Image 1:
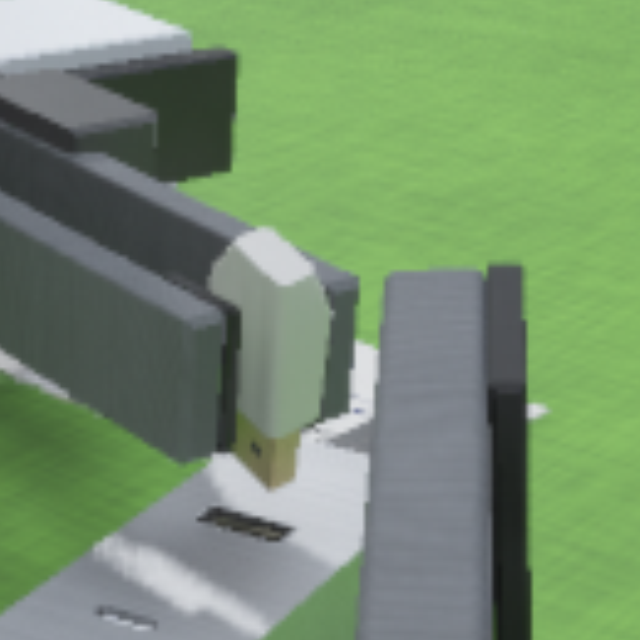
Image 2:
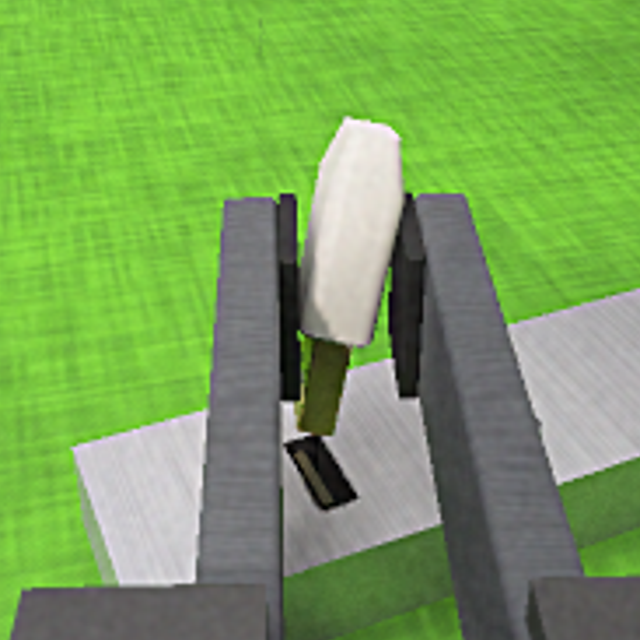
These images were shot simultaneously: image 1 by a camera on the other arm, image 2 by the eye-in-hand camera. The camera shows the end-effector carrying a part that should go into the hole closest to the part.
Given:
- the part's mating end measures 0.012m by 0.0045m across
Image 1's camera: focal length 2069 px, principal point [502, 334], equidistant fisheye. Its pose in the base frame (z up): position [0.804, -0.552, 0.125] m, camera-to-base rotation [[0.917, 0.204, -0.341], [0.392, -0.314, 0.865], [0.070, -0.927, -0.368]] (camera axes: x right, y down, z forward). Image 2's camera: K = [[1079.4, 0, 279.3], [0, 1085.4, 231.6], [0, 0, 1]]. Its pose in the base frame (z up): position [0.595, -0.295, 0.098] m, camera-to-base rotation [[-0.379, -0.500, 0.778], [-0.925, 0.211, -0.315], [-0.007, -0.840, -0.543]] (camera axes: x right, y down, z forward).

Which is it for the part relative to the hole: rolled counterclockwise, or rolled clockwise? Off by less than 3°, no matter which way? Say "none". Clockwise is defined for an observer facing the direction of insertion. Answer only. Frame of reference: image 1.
clockwise
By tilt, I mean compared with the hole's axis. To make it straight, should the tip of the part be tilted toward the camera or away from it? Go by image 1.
The tip should be tilted 21.4° toward the camera.
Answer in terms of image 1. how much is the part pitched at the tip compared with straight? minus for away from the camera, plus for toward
-21.4°
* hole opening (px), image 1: [245, 524]
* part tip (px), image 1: [254, 459]
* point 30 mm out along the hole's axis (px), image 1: [250, 314]
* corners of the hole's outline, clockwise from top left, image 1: [194, 520], [214, 505], [296, 528], [277, 543]
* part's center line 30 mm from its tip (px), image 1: [270, 291]
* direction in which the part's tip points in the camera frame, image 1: [-0.15, 0.72, 0.67]
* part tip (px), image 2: [311, 413]
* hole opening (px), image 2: [319, 470]
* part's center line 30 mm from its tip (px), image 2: [361, 176]
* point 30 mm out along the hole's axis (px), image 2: [323, 276]
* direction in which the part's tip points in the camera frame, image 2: [-0.19, 0.95, 0.24]
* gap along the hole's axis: 0.94 cm
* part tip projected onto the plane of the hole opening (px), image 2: [310, 469]
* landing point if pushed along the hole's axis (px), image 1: [253, 522]
